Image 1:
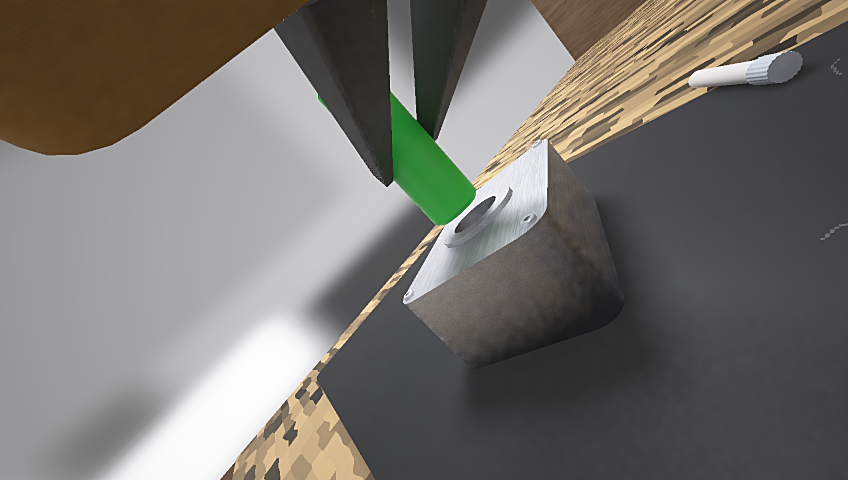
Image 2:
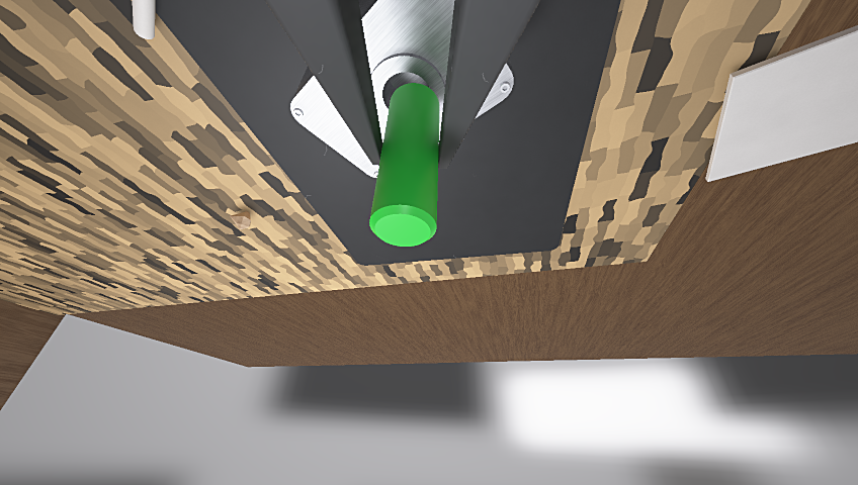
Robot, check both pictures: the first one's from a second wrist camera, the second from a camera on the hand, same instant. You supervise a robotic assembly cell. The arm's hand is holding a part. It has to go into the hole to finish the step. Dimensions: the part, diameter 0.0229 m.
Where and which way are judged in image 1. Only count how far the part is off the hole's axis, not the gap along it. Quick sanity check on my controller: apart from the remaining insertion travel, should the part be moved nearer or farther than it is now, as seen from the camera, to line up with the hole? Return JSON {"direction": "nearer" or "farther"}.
{"direction": "farther"}
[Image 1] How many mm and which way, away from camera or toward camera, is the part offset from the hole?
1.8 mm toward the camera.
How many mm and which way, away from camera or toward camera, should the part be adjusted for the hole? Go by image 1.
1.8 mm away from the camera.
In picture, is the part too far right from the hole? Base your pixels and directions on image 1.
No
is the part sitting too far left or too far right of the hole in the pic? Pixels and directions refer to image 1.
too far left
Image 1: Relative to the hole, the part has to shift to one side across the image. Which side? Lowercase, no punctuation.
right
